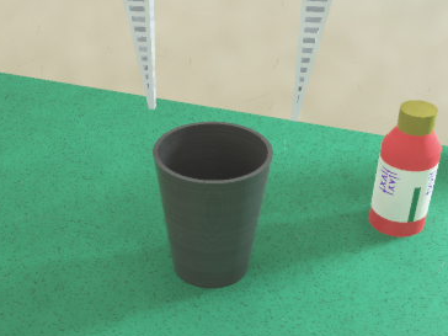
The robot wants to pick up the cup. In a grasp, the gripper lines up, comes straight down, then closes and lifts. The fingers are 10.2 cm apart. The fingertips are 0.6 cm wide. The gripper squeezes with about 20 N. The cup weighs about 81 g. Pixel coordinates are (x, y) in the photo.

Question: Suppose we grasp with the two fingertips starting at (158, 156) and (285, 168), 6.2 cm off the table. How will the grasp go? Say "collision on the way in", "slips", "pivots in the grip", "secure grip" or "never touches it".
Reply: never touches it
